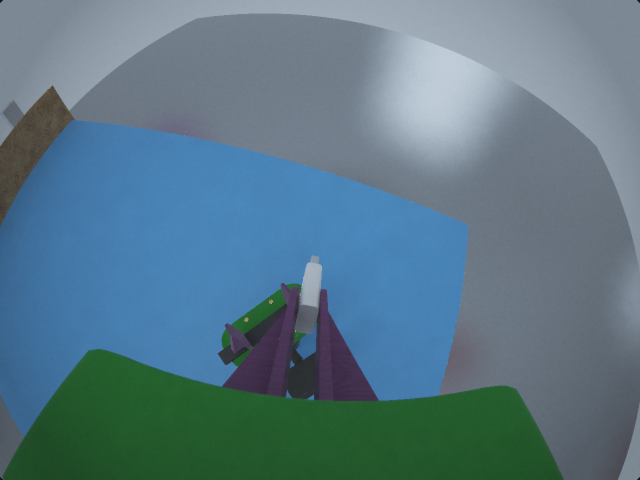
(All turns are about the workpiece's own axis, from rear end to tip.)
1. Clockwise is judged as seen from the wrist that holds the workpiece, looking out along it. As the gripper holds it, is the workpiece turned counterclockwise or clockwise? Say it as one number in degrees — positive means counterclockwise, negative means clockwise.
-7
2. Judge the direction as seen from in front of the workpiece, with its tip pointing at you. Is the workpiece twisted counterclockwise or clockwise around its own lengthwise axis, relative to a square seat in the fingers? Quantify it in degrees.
counterclockwise, 7°
